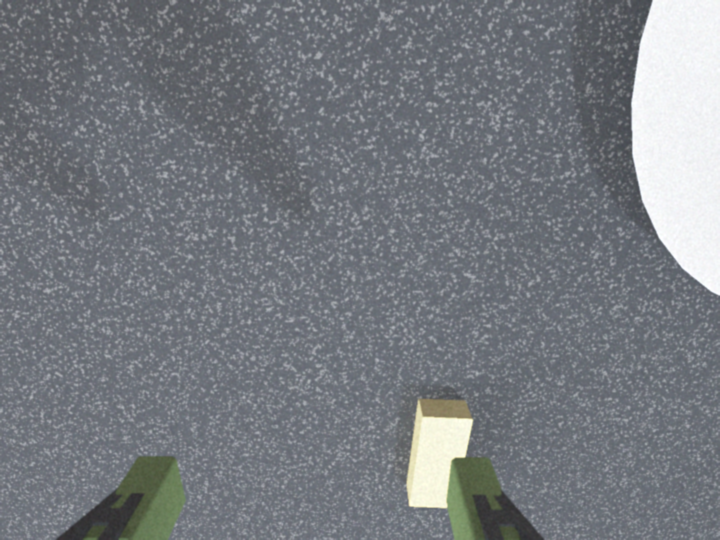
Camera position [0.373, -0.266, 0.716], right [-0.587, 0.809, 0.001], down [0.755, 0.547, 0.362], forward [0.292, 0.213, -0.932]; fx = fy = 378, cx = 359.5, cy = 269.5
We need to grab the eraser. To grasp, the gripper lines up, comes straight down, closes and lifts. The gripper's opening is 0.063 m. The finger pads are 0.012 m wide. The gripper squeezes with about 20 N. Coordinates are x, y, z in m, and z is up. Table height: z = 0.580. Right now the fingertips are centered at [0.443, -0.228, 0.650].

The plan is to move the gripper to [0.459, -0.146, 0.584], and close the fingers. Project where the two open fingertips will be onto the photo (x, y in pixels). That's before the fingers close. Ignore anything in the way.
[392, 449] and [529, 450]

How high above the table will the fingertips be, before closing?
0.004 m

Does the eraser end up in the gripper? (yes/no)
yes

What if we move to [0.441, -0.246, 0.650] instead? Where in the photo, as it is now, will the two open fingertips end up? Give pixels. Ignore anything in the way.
[113, 439] and [393, 440]

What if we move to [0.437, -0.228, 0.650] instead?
[193, 463] and [464, 464]
